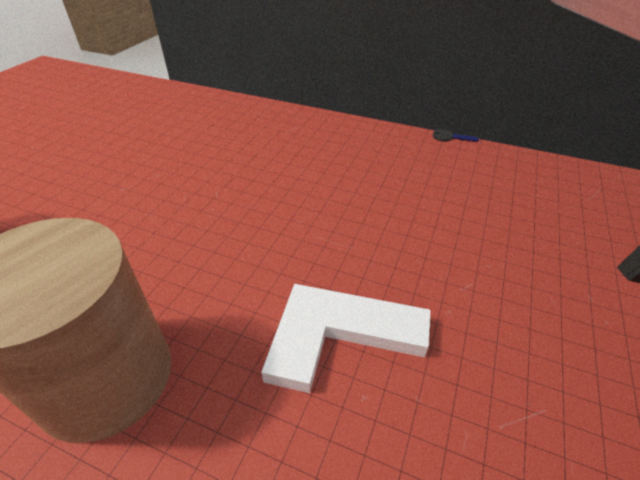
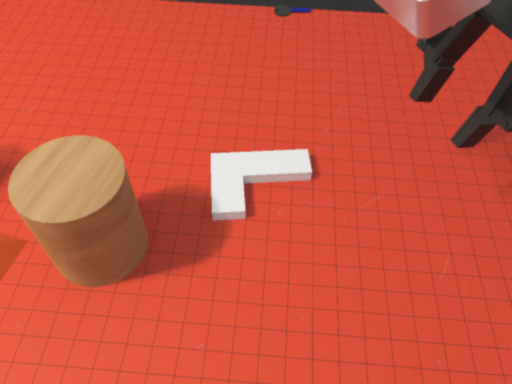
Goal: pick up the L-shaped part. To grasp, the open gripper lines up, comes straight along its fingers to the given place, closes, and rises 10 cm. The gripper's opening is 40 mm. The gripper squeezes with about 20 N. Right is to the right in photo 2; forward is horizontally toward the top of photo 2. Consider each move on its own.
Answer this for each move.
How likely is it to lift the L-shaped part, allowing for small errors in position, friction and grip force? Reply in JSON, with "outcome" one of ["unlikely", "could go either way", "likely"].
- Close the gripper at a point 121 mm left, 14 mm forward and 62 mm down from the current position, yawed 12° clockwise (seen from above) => {"outcome": "likely"}
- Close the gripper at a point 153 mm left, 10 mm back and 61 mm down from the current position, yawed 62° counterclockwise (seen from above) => {"outcome": "could go either way"}
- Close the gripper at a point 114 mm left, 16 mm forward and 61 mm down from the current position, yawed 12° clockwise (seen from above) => {"outcome": "likely"}
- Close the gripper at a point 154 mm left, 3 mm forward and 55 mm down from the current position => {"outcome": "unlikely"}
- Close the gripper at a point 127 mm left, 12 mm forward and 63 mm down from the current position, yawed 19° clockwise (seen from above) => {"outcome": "likely"}
